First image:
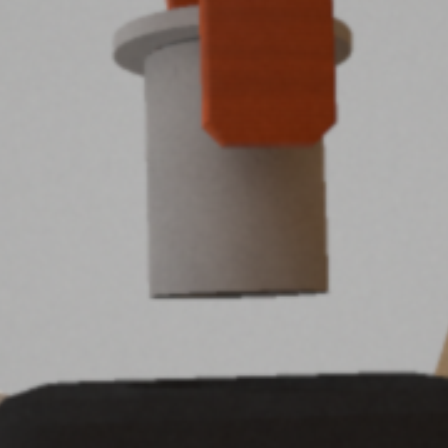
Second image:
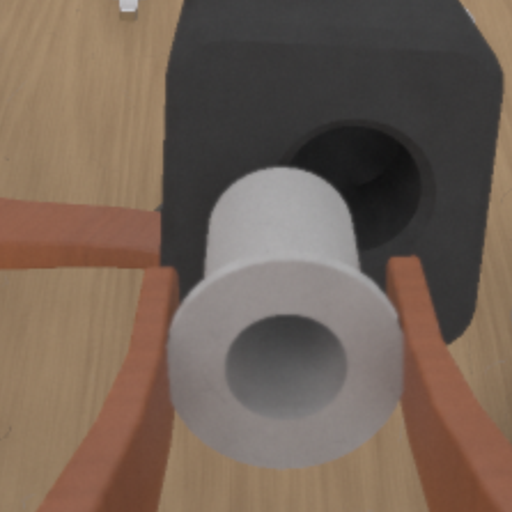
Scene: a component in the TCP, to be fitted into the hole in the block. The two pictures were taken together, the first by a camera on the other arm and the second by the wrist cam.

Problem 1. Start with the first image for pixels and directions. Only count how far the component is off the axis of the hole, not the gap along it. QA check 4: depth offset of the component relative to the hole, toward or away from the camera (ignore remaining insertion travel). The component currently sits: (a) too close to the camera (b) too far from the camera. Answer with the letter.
a
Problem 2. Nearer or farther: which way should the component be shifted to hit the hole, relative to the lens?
Farther
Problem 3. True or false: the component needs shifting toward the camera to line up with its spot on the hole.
False
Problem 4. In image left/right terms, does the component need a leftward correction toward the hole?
Yes
